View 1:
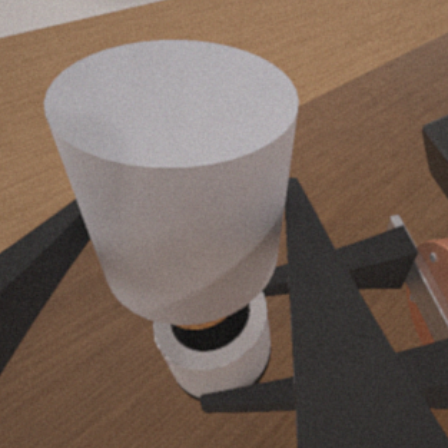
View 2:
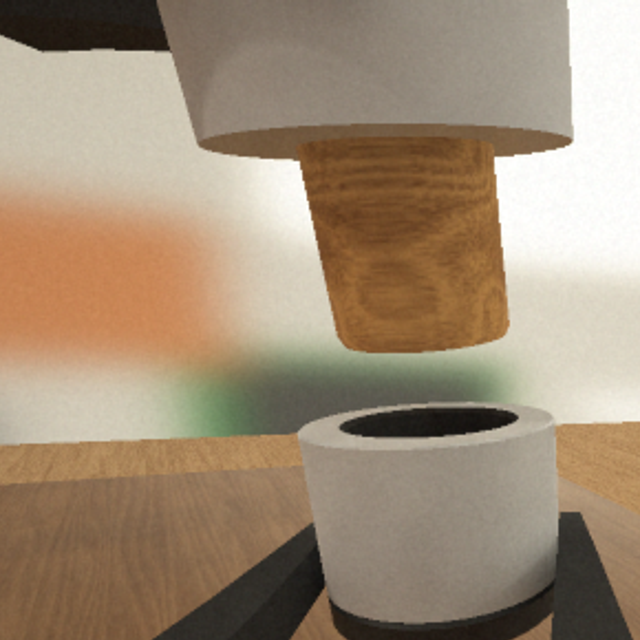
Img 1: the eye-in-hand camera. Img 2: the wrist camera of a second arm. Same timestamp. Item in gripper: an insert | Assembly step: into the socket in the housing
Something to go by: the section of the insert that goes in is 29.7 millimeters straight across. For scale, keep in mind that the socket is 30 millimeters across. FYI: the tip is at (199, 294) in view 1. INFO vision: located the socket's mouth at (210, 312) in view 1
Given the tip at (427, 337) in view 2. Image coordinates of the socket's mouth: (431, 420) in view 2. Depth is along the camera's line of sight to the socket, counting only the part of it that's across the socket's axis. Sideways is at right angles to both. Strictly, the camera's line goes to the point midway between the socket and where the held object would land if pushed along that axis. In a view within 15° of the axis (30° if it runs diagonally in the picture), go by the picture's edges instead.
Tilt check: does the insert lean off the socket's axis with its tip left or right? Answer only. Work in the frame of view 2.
Right

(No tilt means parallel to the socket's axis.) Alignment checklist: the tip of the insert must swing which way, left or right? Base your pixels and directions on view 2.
left
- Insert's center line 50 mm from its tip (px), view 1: (190, 201)

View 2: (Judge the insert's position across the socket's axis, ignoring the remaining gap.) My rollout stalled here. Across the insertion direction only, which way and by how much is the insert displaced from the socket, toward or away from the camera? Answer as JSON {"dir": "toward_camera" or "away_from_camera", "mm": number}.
{"dir": "away_from_camera", "mm": 1.9}
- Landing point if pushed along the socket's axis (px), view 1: (205, 313)
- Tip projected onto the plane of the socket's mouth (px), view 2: (435, 418)
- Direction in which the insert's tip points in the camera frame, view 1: [-0.11, 0.73, 0.68]
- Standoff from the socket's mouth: 14.4 mm
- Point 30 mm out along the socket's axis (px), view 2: (412, 239)
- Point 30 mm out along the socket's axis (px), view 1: (197, 269)
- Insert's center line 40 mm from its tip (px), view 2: (384, 57)

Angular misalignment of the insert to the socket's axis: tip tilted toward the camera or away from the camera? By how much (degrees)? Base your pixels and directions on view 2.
Away, 7°

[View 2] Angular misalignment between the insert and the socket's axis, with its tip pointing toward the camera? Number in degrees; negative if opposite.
-7

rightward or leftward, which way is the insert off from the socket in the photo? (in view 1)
leftward
